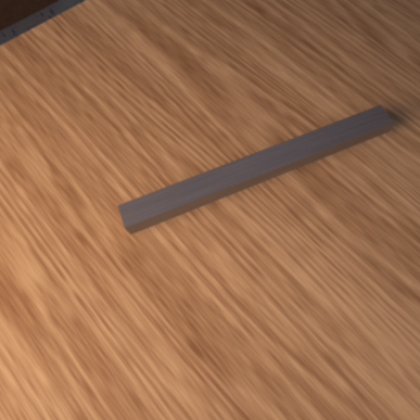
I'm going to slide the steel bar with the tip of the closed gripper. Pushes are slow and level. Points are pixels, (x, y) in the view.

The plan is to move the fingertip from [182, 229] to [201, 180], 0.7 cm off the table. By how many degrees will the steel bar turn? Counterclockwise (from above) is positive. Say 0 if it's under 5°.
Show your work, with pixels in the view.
In the view, it goes mostly up.
The center of mass is at [263, 165].
The push's line passes left of the center of mass.
Pushing up, left of the center of mass, turns it clockwise.
Answer: -13
